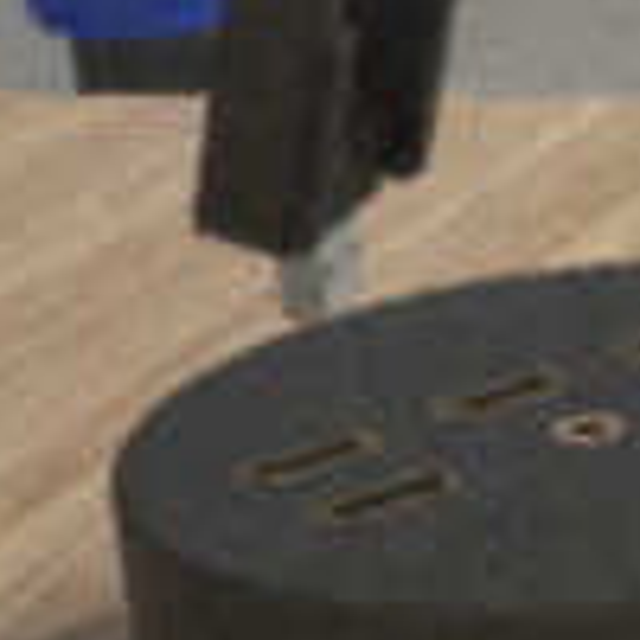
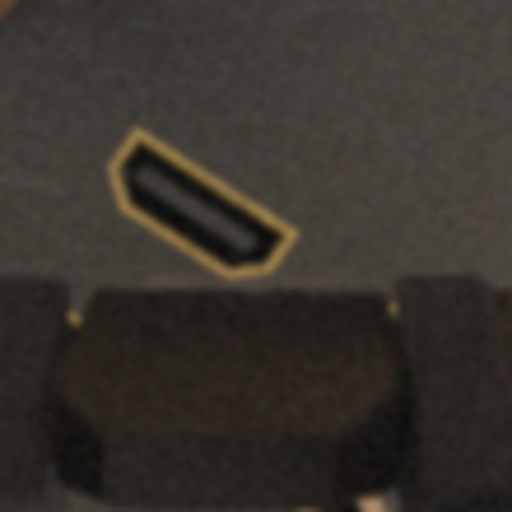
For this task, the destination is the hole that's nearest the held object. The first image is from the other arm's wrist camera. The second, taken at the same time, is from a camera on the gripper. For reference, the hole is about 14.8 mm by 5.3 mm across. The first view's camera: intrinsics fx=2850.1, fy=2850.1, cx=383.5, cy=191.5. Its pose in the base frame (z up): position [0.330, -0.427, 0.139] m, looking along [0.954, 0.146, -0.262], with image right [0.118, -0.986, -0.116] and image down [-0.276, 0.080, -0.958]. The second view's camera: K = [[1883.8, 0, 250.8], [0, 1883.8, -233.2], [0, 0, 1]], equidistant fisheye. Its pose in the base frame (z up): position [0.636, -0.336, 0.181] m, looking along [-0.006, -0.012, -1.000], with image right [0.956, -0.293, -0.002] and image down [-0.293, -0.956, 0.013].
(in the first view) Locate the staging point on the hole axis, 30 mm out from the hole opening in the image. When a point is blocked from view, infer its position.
(276, 198)
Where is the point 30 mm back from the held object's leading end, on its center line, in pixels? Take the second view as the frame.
(222, 451)
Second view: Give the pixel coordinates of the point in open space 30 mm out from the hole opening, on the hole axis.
(182, 320)
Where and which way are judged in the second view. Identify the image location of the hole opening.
(195, 212)
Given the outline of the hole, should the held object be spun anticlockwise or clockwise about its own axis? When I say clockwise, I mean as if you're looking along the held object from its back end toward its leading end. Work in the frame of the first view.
clockwise
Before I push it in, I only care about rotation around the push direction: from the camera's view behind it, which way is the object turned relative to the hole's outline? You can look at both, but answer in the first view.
Counterclockwise
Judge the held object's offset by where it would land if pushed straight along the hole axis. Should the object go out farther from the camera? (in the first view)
No
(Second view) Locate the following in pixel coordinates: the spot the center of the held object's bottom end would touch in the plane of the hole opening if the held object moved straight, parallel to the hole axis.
(245, 242)
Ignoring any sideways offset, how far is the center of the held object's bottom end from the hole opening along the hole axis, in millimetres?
17.6 mm
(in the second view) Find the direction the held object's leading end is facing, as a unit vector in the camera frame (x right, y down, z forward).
[0.04, -0.01, 1.00]
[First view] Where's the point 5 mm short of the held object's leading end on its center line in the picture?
(321, 253)
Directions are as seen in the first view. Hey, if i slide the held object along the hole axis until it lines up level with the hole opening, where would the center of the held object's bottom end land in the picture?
(347, 446)
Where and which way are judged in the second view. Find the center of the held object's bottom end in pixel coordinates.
(244, 303)
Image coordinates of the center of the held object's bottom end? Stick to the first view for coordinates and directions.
(328, 296)
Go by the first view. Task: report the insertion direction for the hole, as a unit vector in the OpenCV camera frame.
[0.12, 0.96, 0.26]
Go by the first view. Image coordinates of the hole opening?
(310, 459)
